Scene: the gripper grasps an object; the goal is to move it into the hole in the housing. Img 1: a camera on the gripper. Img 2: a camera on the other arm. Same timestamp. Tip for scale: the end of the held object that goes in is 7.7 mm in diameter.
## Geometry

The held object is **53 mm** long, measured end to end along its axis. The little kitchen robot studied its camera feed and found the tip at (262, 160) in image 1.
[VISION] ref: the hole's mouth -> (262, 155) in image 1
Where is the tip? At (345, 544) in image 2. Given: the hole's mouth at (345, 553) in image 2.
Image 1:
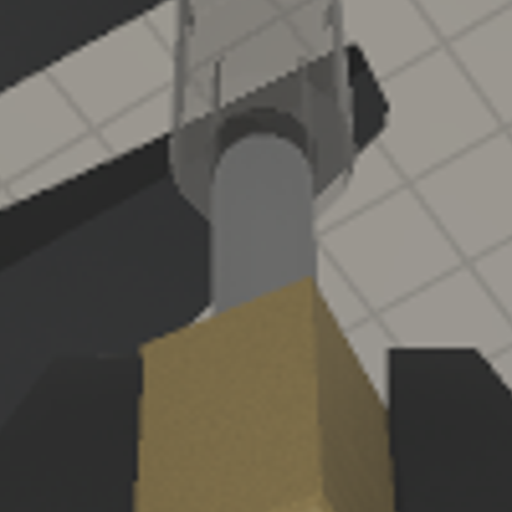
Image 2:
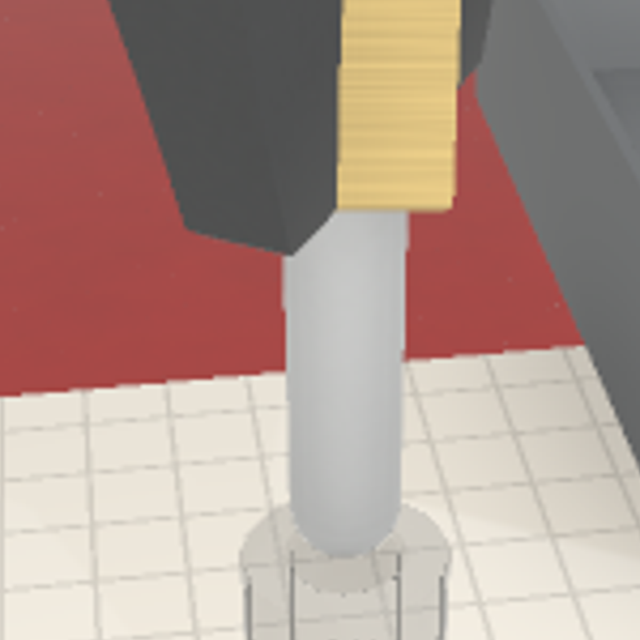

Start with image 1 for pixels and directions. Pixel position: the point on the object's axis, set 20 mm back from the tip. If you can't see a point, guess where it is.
(265, 300)

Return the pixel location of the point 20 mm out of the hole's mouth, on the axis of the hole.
(265, 295)

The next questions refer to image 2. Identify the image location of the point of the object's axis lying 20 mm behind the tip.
(344, 297)

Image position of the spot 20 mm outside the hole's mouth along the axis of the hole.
(345, 307)

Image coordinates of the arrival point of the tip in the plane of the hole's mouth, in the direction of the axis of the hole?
(345, 553)

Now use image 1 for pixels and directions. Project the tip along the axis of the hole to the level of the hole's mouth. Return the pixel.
(262, 155)

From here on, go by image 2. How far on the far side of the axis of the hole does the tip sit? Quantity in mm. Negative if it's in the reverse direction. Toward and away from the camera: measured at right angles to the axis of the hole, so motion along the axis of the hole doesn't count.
0
